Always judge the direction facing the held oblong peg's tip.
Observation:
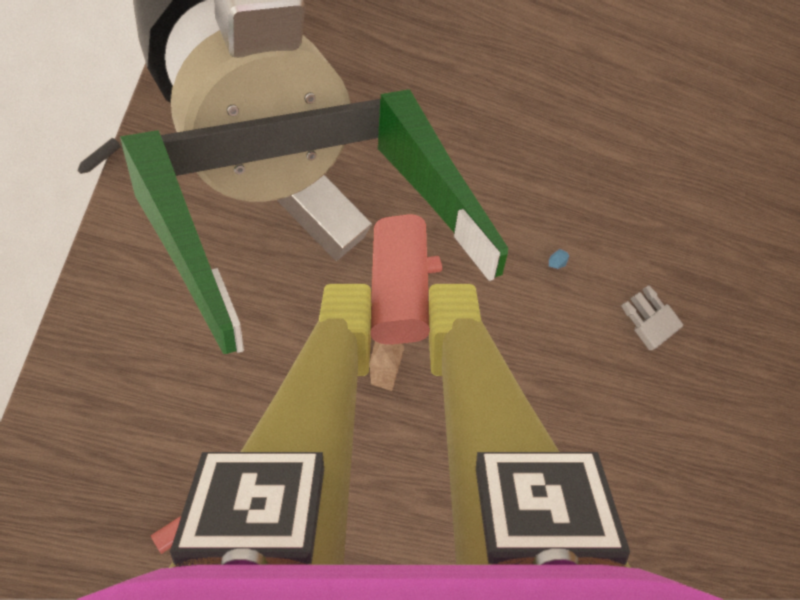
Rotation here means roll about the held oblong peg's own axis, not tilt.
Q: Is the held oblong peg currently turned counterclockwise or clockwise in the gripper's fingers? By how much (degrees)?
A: clockwise, 10 deg

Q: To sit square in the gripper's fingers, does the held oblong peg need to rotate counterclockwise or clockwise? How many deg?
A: counterclockwise, 10 deg
